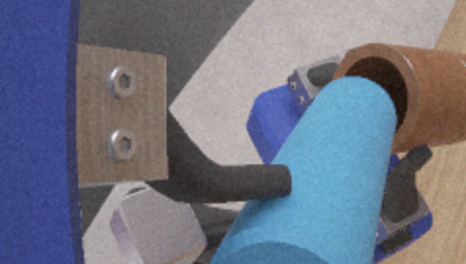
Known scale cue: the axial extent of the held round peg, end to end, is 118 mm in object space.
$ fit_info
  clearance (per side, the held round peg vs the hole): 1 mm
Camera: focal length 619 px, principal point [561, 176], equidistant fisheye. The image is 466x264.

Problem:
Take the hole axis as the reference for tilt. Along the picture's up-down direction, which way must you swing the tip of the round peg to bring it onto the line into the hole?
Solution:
Downward

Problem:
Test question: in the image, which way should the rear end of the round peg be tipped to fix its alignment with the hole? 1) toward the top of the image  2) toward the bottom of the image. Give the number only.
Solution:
1

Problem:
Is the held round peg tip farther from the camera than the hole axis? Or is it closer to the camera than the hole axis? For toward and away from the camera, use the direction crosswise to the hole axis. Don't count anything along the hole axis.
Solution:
closer

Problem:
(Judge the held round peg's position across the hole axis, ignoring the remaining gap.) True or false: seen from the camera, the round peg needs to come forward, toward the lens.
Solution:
False

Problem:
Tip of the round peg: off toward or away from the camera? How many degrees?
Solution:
Away, 30°

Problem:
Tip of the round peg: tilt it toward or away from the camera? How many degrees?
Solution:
Toward, 30°

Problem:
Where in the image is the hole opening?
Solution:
[372, 99]

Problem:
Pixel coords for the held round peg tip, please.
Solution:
[353, 118]

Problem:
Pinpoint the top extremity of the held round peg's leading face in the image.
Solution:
[350, 81]

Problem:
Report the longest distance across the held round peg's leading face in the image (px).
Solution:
74 px

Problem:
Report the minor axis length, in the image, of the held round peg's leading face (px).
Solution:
72 px

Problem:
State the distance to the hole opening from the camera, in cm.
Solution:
23.6 cm

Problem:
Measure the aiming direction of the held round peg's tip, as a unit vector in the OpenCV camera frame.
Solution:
[-0.20, -0.37, 0.91]

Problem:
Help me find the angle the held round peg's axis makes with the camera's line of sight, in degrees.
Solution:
18°

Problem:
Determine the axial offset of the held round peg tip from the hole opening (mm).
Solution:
15.0 mm

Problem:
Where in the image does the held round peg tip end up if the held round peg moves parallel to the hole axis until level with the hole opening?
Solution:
[377, 116]

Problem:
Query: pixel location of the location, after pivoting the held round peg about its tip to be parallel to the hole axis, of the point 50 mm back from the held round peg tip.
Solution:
[251, 126]

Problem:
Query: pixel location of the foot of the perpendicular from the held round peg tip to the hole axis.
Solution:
[347, 100]

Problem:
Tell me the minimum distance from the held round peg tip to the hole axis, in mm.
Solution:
6.8 mm
